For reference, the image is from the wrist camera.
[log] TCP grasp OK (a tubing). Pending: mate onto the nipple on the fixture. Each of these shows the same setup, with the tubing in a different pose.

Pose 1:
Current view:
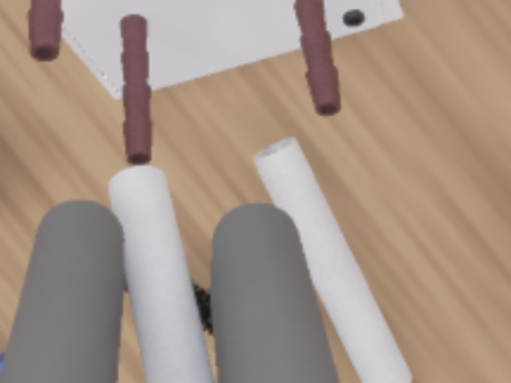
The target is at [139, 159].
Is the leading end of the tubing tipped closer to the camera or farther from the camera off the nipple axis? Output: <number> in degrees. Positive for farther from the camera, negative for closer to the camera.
3.8

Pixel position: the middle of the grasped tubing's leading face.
[136, 181]

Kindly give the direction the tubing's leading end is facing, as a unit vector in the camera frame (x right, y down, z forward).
[-0.21, -0.74, 0.64]

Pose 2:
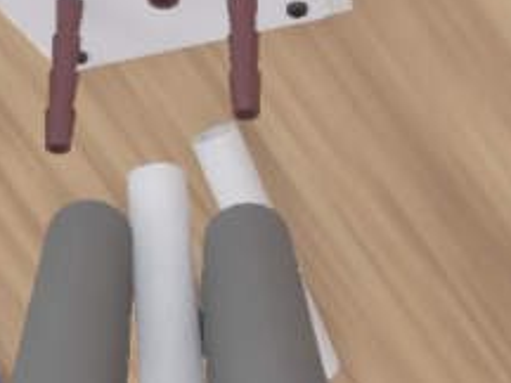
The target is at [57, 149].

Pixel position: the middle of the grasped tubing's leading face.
[156, 175]

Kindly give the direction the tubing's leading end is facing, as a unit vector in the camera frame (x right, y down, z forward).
[-0.08, -0.85, 0.53]

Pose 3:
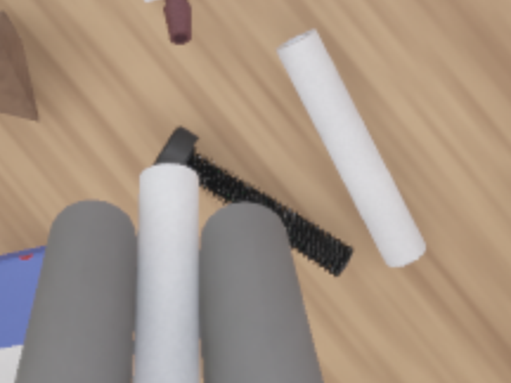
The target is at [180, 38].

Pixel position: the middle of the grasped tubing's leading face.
[168, 177]

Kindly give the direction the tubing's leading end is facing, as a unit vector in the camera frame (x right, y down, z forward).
[0.00, -0.81, 0.59]

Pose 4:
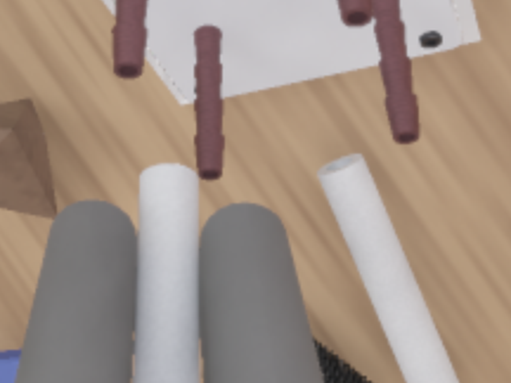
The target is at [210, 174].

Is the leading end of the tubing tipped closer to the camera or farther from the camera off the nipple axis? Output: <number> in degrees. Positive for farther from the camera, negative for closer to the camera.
0.0

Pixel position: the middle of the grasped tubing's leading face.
[168, 177]

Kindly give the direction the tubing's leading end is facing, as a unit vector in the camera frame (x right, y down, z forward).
[0.00, -0.81, 0.59]

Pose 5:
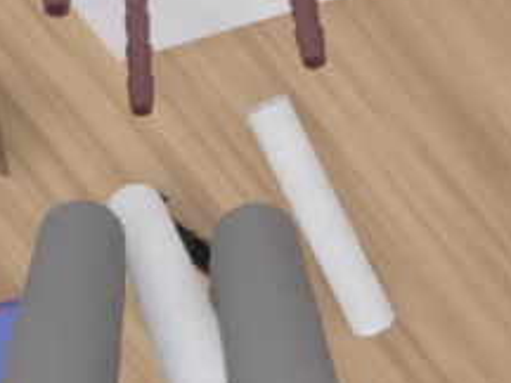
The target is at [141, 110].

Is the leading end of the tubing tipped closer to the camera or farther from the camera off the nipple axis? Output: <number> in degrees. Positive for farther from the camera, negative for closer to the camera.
33.6

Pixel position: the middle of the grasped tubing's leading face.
[134, 208]

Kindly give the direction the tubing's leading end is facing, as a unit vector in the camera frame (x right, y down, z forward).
[-0.24, -0.33, 0.92]

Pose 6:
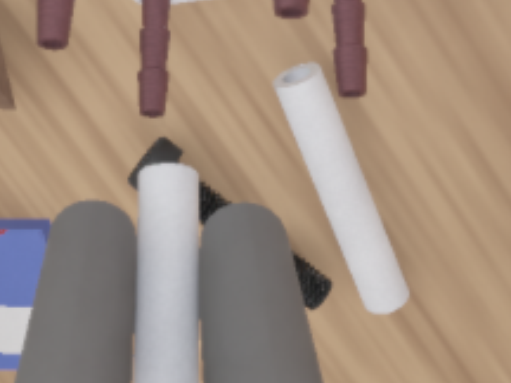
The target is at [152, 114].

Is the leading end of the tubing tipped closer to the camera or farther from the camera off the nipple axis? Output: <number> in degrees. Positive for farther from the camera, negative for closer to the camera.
6.6

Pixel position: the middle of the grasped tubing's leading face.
[168, 173]

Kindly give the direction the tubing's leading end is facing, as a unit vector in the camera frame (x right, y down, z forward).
[0.01, -0.89, 0.46]

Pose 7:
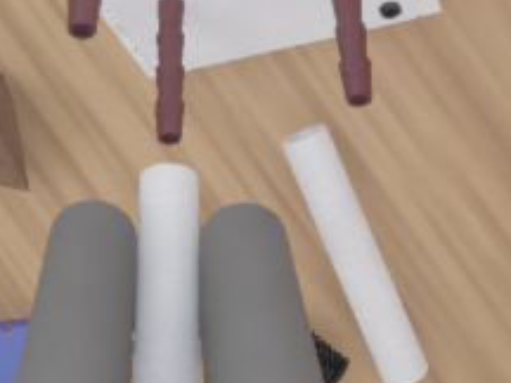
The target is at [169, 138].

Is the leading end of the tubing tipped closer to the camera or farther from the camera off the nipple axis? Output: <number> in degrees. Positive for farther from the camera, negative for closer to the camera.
0.0

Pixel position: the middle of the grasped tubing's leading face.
[168, 177]

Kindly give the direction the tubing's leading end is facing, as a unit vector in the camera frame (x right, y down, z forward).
[0.00, -0.81, 0.59]

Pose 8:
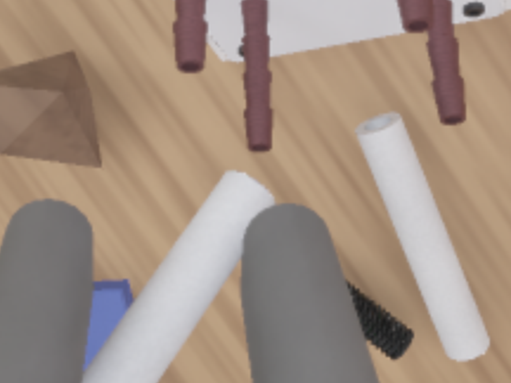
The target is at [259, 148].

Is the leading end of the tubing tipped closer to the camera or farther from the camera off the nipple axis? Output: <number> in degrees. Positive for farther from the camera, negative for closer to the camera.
4.1

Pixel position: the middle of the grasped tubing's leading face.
[251, 188]

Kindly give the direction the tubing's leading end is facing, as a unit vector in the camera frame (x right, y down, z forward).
[0.57, -0.72, 0.40]
